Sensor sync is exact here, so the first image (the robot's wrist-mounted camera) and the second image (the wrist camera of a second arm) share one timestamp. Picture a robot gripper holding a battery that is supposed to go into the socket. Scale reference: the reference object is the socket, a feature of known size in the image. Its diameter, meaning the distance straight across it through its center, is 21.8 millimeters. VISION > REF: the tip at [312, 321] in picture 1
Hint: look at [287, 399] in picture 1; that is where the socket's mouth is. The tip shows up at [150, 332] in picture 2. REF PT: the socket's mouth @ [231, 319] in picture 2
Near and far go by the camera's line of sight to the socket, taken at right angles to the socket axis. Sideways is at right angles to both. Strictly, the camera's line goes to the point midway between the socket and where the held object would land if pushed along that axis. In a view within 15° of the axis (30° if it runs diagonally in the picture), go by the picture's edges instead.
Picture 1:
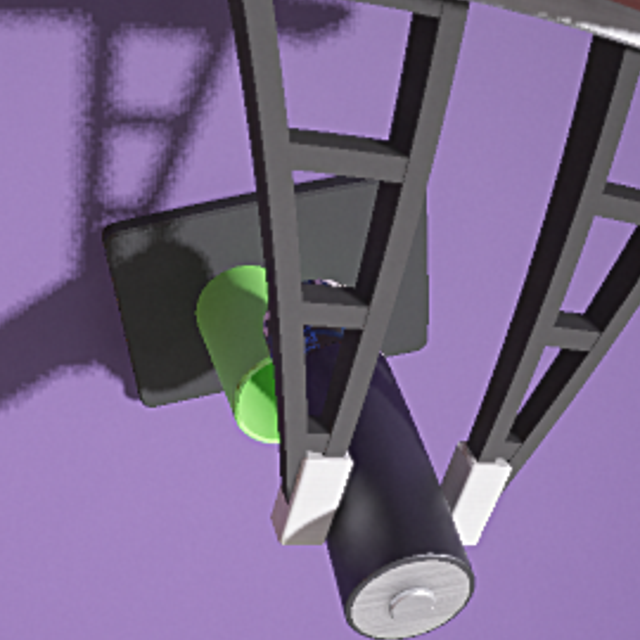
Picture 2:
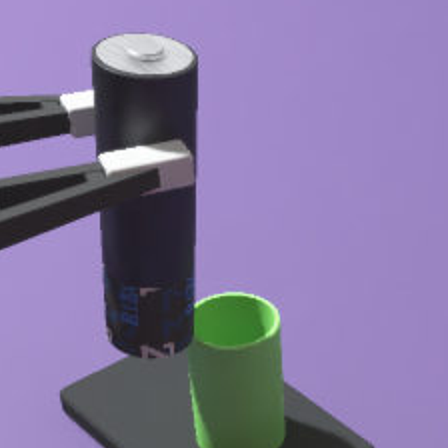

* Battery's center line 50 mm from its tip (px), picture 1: [380, 503]
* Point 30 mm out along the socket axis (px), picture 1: [328, 492]
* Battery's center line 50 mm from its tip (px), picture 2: [146, 145]
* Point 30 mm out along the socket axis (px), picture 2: [223, 214]
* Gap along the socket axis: 2.0 mm
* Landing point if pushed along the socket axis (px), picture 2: [151, 339]
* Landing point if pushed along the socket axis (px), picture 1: [309, 316]
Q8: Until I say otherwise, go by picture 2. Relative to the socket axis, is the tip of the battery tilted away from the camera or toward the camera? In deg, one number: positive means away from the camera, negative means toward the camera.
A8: 1
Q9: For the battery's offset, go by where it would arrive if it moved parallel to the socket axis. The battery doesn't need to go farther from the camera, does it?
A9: Yes, it does.
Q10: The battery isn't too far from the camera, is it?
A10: No, it isn't.
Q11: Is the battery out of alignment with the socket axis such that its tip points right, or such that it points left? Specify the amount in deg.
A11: Left, 6 degrees
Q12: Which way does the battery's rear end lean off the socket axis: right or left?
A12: Right
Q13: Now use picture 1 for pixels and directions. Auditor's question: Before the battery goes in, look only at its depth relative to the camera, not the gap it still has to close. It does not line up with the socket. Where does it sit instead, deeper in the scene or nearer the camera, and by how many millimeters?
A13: Nearer the camera, 16.8 mm
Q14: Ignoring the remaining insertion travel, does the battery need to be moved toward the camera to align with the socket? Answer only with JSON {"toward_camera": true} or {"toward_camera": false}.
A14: {"toward_camera": false}
